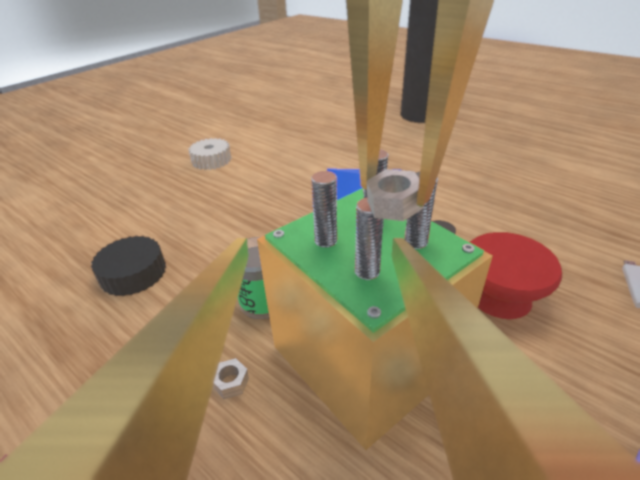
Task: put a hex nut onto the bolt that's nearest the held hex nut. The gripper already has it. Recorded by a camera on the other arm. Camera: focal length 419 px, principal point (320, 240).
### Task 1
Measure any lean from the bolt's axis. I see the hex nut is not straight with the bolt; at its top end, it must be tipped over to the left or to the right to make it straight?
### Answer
It must be tipped to the right.

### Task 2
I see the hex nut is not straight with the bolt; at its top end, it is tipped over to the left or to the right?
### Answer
It is tipped to the left.

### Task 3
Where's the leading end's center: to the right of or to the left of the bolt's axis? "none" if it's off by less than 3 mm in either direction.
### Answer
Right

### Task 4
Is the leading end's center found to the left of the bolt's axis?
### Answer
No

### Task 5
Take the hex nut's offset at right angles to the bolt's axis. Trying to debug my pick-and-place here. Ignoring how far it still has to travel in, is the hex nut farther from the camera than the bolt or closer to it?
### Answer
Closer

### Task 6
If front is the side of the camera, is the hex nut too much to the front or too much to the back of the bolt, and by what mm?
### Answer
Too much to the front, 4.0 mm.

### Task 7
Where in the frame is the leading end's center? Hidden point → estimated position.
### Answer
(394, 205)

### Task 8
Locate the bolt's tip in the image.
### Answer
(370, 204)

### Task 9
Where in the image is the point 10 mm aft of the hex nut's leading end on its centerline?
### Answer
(394, 184)

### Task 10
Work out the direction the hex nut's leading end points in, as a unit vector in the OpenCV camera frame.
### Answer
[0.13, 0.76, 0.64]

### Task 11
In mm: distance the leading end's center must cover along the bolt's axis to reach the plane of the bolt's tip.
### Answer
2.9 mm

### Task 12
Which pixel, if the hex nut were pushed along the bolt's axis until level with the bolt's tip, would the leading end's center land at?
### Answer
(394, 211)

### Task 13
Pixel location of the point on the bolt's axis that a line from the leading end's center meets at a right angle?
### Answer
(370, 198)
